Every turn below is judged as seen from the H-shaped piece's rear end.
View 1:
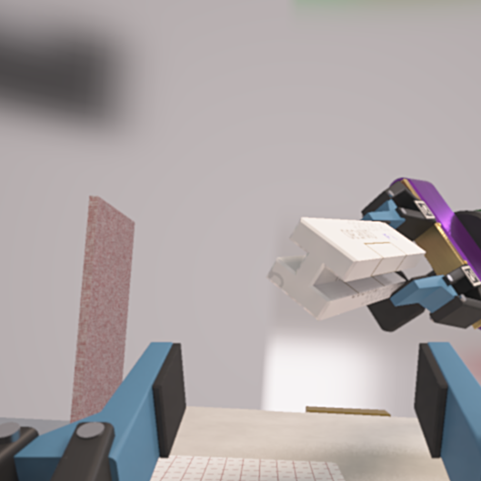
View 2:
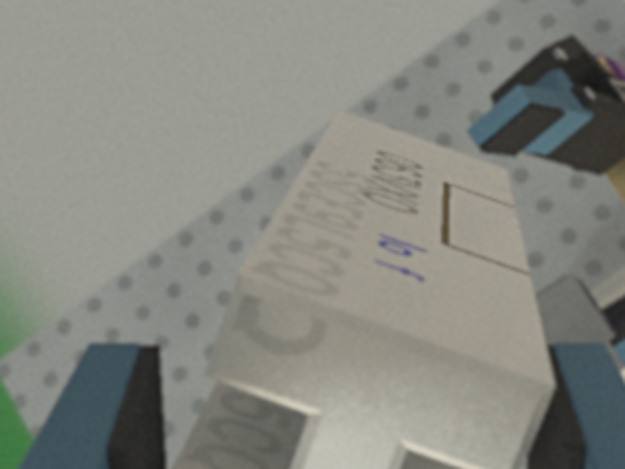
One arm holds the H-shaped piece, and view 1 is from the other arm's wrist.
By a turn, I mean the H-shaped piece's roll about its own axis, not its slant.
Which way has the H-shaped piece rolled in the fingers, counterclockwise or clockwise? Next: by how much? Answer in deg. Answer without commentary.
19.0° clockwise
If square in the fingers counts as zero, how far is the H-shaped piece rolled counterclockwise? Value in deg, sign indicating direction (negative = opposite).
-19.0
